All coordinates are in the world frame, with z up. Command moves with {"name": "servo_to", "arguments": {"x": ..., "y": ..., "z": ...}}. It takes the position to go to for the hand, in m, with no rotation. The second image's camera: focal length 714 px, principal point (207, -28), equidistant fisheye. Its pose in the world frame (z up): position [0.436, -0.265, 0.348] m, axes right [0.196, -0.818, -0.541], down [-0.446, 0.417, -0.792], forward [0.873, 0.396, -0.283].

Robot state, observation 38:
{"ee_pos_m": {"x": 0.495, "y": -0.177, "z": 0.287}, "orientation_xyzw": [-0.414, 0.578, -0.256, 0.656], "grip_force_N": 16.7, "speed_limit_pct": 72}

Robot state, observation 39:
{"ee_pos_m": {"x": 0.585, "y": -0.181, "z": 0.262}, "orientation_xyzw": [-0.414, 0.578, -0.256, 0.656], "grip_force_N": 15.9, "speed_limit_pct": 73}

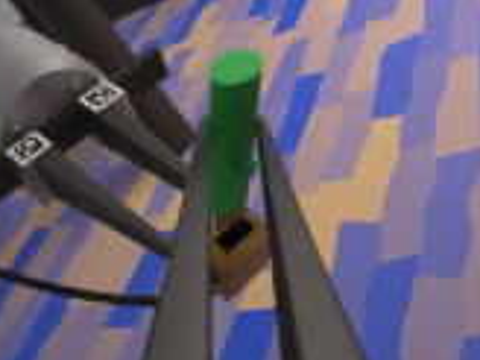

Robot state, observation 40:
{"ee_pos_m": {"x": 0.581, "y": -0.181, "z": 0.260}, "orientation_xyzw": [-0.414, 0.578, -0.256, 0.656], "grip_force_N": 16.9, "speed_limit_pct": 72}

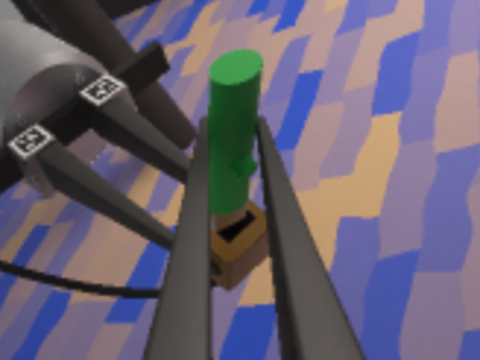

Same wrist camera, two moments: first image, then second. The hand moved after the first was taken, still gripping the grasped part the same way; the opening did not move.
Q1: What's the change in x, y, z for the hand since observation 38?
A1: {"x": 0.086, "y": -0.004, "z": -0.027}

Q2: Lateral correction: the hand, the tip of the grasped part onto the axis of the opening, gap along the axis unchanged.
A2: {"name": "servo_to", "arguments": {"x": 0.585, "y": -0.184, "z": 0.259}}
